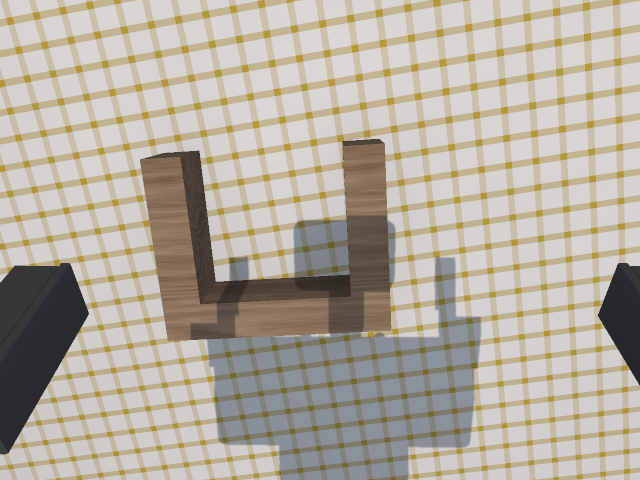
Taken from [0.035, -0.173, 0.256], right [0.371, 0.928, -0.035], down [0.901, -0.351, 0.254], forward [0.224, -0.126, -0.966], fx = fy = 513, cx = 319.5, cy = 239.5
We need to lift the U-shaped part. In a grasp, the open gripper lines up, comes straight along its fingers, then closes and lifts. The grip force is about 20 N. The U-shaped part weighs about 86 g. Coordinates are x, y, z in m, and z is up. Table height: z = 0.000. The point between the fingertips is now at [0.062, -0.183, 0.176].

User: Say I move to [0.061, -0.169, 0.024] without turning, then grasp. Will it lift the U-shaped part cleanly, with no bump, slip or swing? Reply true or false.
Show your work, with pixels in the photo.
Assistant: Open fingertips: [270, 157] and [465, 156]
Their height above the table: 0.024 m
Way in: clear.
The fingers overlap it by 0.011 m from their tips.
Width at the pads: 0.018 m
Once gripped, the pads press on it head-on.
Weight: about 86 g
Center of mass: [276, 258]
The pads can hold that.
Answer: true
